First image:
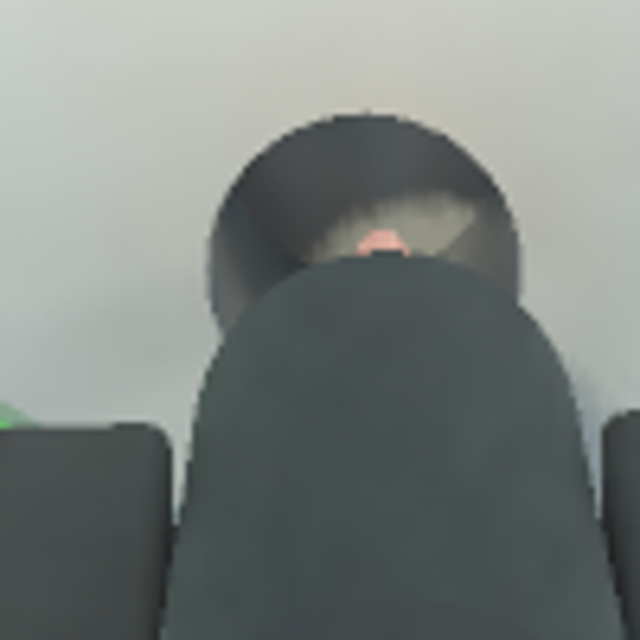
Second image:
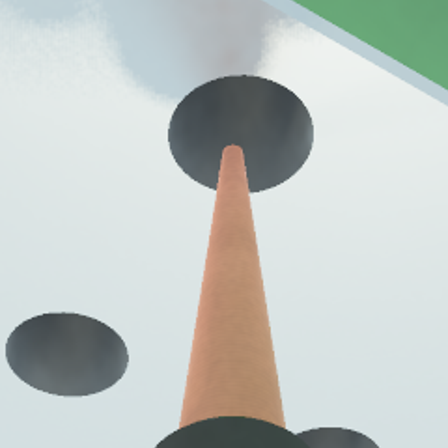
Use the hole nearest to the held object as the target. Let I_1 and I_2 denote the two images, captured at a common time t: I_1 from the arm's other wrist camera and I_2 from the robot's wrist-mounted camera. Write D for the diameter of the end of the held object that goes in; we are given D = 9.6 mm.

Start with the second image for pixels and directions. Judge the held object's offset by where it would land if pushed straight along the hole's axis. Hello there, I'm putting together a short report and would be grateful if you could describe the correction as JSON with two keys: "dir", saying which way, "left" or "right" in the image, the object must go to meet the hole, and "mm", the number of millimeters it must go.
{"dir": "right", "mm": 0.8}
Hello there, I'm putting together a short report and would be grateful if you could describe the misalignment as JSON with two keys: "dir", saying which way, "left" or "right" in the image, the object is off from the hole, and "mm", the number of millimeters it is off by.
{"dir": "left", "mm": 0.8}
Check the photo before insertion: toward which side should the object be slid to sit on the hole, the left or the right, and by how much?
The right, 0.8 mm
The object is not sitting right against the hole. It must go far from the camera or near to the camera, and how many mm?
Near to the camera, by 1.0 mm.
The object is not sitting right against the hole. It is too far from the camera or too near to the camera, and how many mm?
Too far from the camera, by 1.0 mm.
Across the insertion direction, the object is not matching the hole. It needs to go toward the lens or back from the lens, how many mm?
Toward the lens, 1.0 mm.
